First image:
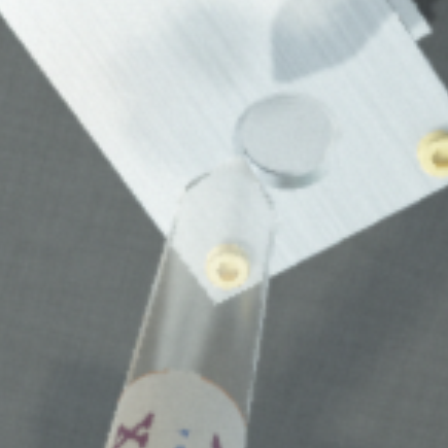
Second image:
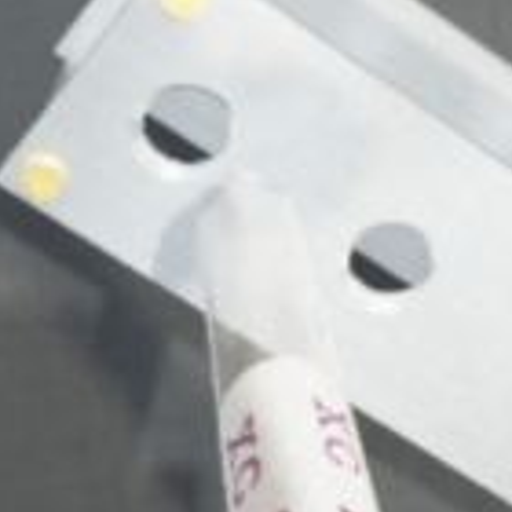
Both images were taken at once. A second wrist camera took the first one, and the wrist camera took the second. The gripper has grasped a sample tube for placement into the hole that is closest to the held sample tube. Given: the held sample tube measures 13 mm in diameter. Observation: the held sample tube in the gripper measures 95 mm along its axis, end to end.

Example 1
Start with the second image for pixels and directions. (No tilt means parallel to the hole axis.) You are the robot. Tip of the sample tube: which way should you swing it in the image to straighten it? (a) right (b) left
a
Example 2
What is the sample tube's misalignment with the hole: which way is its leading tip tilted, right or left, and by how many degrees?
Left, 8 degrees
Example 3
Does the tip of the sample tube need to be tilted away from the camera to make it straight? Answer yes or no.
no
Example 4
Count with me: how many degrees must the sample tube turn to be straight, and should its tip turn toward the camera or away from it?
5 degrees, toward the camera.
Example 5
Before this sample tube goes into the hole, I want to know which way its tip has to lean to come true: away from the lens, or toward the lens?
Toward the lens
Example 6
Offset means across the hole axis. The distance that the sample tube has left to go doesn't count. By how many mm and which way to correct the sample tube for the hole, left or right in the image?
9 mm left
